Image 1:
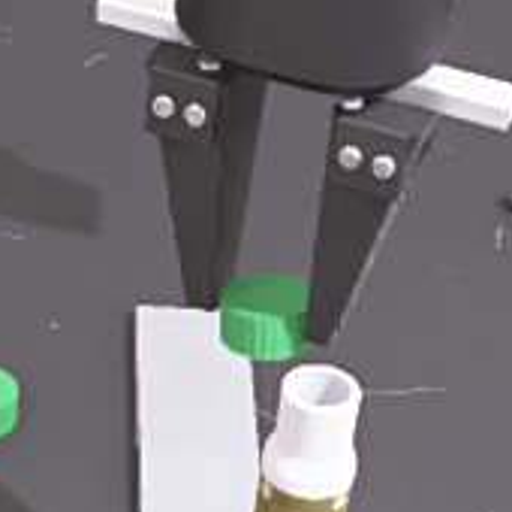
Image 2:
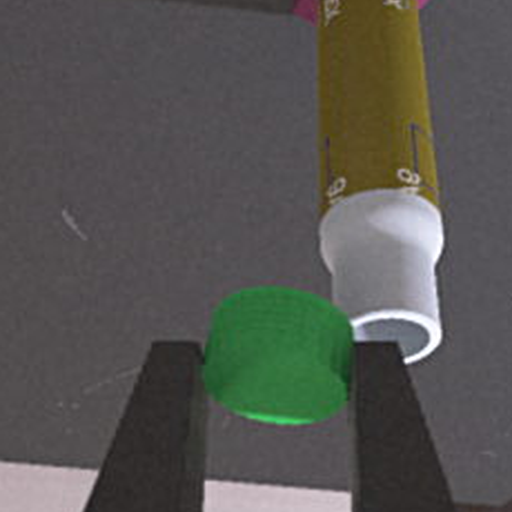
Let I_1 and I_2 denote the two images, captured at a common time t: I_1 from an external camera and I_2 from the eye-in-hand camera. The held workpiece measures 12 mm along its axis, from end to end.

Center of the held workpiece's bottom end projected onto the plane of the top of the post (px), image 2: (284, 312)
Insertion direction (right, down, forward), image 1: [-0.08, 0.72, 0.69]

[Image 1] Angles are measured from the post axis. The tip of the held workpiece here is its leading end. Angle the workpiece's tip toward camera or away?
away

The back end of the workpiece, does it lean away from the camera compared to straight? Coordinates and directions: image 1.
Yes
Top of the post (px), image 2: (387, 340)
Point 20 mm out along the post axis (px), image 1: (333, 323)
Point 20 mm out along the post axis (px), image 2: (393, 440)

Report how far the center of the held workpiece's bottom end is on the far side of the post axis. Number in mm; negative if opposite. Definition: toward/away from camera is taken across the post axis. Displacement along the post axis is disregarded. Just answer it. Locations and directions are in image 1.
14

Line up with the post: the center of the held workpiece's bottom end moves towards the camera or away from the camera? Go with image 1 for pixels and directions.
Towards

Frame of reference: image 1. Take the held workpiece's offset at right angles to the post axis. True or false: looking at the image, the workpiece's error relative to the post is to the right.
False

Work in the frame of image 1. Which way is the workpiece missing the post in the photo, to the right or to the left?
It's missing it to the left.
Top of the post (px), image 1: (321, 388)
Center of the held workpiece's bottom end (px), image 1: (266, 336)
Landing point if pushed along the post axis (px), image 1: (265, 347)
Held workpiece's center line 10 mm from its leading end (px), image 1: (267, 301)
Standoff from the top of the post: 4 mm
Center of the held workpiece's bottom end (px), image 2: (284, 330)
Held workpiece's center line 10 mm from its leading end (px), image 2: (275, 379)

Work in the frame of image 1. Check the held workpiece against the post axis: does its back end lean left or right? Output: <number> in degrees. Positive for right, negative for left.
-7

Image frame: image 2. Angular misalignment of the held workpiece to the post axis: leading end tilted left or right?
Right
